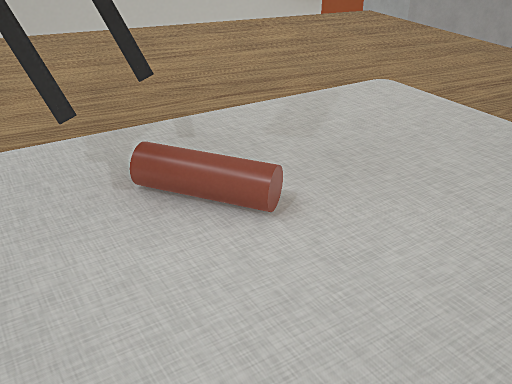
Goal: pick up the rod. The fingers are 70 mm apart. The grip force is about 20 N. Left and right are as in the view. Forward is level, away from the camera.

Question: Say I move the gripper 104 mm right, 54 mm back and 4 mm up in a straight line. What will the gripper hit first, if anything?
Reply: Nothing
